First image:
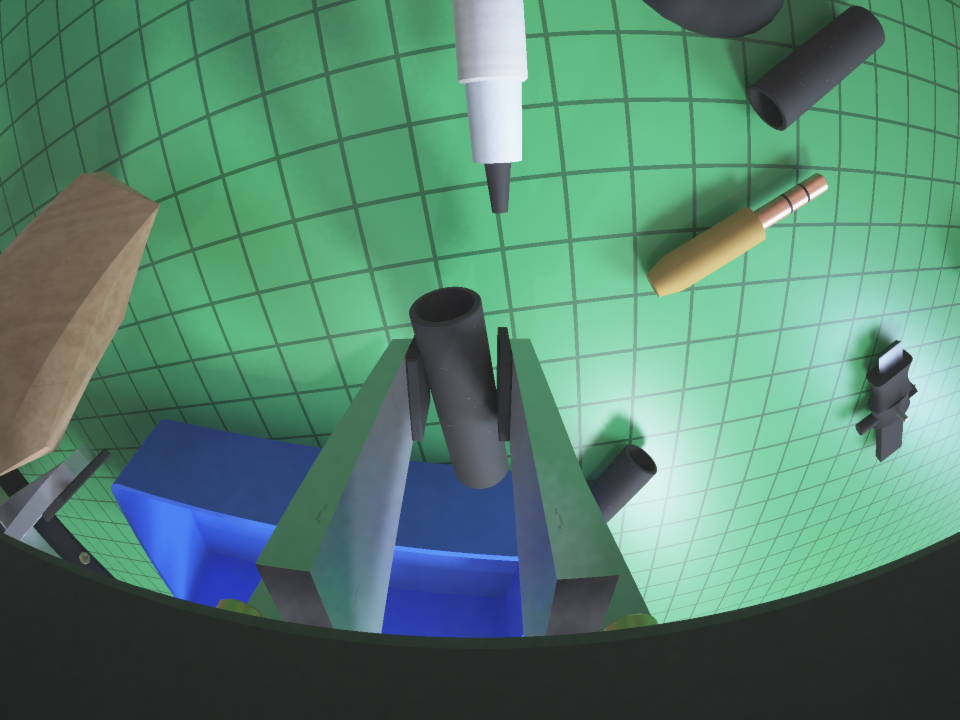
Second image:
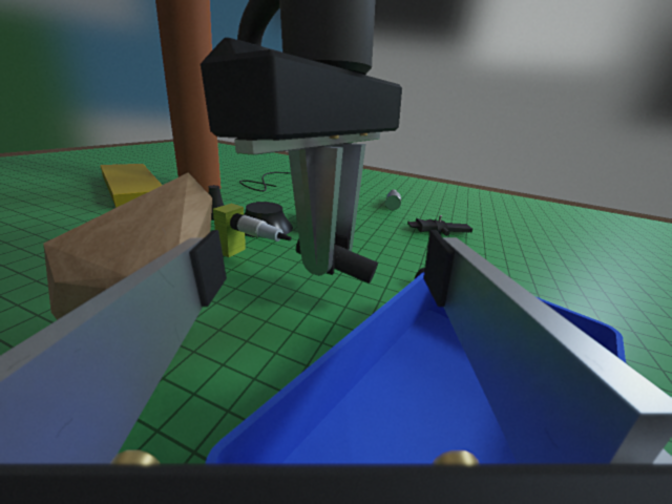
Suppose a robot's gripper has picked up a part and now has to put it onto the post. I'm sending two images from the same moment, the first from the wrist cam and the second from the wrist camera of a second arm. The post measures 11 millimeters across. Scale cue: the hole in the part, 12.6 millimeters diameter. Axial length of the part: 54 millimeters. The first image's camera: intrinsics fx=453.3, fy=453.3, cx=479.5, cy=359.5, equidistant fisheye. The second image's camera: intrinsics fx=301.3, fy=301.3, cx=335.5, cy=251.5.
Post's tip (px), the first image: (500, 211)
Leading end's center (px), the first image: (444, 304)
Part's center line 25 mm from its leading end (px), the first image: (464, 393)
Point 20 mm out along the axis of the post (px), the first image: (504, 300)
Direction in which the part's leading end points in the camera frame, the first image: [-0.14, -0.77, -0.62]
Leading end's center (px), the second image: (300, 242)
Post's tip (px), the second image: (290, 239)
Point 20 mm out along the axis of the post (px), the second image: (313, 246)
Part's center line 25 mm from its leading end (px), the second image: (333, 256)
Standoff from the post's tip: 17.3 mm
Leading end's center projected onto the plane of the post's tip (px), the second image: (280, 236)
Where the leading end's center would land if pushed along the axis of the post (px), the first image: (436, 223)
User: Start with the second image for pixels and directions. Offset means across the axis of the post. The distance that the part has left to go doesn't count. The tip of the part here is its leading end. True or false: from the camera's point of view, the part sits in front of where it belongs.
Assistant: True
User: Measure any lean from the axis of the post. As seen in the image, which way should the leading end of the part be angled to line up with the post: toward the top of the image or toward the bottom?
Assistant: bottom
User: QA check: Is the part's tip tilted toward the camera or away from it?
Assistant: The tip is tilted 8° toward the camera.
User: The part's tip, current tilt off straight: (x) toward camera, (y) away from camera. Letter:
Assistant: x
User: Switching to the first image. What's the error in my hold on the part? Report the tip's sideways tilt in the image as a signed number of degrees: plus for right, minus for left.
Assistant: -5°
